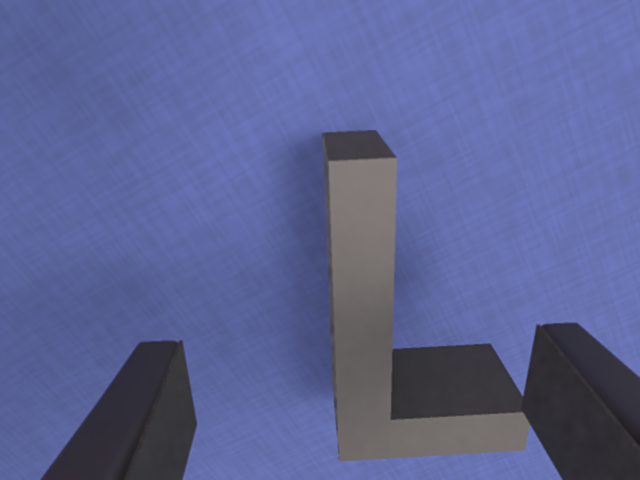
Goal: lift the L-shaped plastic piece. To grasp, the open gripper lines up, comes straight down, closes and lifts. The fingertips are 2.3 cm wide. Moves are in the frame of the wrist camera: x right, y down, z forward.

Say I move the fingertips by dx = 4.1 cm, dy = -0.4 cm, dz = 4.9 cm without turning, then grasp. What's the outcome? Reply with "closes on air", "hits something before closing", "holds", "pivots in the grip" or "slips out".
hits something before closing

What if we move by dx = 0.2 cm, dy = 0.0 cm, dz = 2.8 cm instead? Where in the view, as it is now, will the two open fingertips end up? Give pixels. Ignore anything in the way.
[223, 353] and [490, 341]
